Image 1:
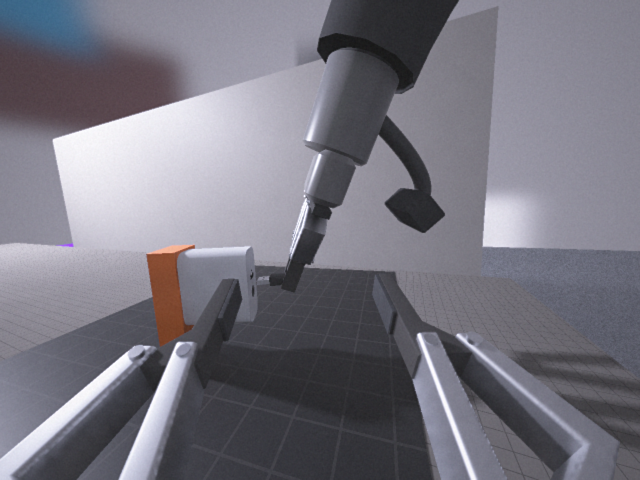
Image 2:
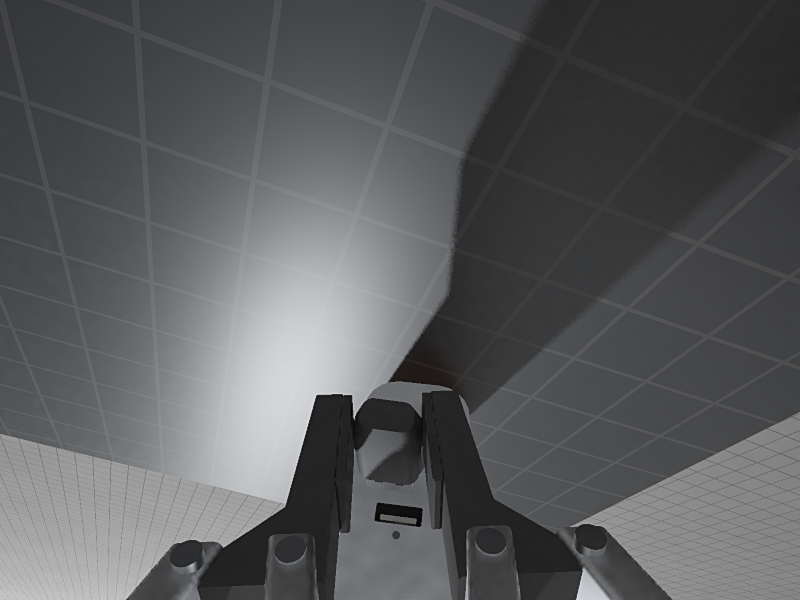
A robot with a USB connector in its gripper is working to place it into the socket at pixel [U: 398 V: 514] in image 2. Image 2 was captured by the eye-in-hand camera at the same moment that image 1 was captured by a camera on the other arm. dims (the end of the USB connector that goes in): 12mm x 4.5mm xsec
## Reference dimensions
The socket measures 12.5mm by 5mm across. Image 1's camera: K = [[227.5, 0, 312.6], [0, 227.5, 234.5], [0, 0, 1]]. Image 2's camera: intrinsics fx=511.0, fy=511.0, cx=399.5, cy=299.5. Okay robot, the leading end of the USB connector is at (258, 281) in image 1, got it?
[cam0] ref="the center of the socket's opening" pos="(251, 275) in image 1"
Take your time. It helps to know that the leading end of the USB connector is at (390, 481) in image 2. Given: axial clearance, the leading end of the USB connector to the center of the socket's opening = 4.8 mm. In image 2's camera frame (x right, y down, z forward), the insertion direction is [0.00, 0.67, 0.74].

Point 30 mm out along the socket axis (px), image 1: (283, 274)
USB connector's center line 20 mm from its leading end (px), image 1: (278, 279)
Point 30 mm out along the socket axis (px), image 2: (398, 466)
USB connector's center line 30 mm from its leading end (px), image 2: (388, 433)
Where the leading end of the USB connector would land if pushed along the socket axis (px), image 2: (390, 489)
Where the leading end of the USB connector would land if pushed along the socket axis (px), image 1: (253, 281)

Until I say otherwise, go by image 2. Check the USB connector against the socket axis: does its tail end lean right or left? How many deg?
0 degrees

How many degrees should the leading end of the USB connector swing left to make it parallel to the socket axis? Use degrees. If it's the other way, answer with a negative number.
0

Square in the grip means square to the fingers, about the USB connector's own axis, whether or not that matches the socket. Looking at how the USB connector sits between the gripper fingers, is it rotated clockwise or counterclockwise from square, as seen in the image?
Clockwise

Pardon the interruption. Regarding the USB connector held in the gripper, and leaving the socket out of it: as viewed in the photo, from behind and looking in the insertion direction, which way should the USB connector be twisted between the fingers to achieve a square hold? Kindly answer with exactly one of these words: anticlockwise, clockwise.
anticlockwise

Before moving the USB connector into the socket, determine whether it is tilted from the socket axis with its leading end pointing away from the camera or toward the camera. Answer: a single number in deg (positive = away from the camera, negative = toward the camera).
3

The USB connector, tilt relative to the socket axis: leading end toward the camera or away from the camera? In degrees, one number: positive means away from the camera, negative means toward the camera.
3

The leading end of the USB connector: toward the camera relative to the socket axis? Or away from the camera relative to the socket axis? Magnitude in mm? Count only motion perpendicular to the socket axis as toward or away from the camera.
Away, 6.9 mm

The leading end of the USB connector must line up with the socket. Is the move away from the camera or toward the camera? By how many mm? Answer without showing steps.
Toward, 6.9 mm

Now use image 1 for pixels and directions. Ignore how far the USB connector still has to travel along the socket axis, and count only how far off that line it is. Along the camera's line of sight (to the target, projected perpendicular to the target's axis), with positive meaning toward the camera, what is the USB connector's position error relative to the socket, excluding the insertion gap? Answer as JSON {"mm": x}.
{"mm": -4.9}

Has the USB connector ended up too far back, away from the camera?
Yes
